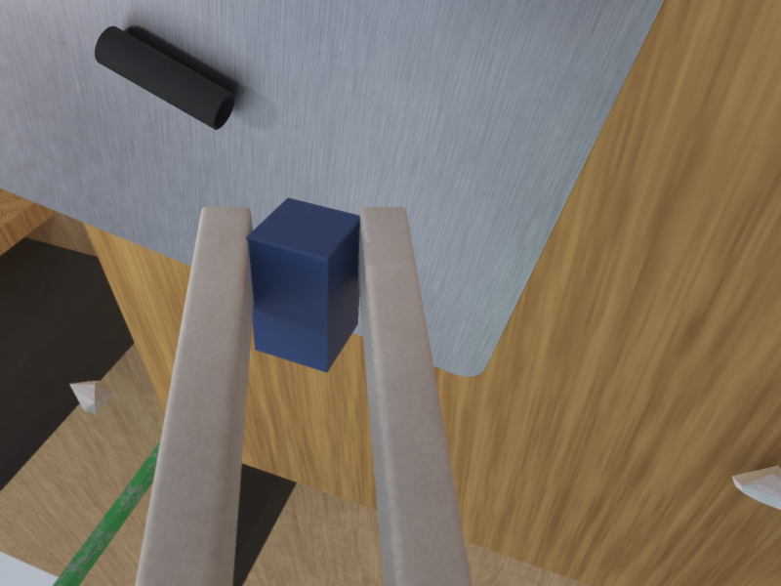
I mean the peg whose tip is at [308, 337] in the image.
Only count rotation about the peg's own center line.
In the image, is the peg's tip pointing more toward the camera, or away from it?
Away

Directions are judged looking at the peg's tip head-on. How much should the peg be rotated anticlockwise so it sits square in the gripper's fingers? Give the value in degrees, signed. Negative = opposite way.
-26.1
